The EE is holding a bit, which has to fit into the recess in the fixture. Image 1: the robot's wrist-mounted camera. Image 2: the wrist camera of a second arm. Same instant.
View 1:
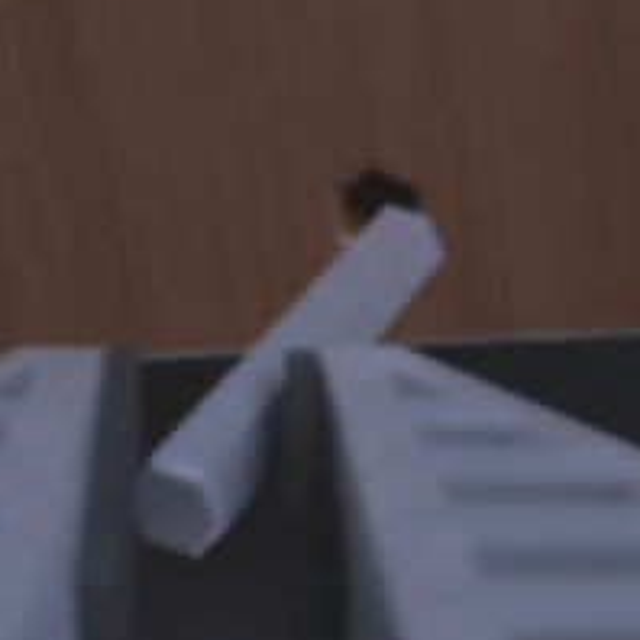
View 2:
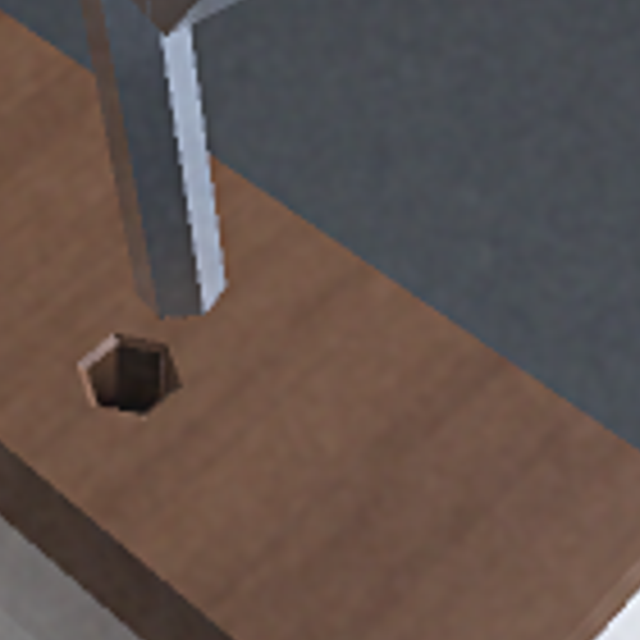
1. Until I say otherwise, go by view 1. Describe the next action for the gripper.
Swing the bit's tail end 11° to the right and 5° nearer to the camera, pivoting on its tip. Twist it 15° clockwise, as seen from its tail end. Shift the bit 2.5 mm to the left and 2.7 mm further from the camera. Then push it straight in.

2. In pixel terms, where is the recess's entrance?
(377,213)

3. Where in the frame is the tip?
(403,243)

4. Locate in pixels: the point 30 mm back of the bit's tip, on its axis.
(238,433)

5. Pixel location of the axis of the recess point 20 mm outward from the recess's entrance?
(342,313)

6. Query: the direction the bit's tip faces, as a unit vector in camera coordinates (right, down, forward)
[0.40, -0.47, 0.79]

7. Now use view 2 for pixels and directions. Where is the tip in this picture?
(181,293)

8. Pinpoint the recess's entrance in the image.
(129,374)

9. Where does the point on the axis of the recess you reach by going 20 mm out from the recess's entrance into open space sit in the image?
(132,191)

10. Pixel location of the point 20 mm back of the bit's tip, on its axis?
(141,50)

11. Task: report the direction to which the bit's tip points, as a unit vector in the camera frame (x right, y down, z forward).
[0.16, 0.69, 0.70]

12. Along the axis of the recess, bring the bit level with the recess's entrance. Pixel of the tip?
(176,389)

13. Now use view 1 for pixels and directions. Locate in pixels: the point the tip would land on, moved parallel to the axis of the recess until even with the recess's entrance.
(418,192)

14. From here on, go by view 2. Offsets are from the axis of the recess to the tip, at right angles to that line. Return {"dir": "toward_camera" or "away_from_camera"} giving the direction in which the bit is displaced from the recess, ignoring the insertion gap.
{"dir": "toward_camera"}
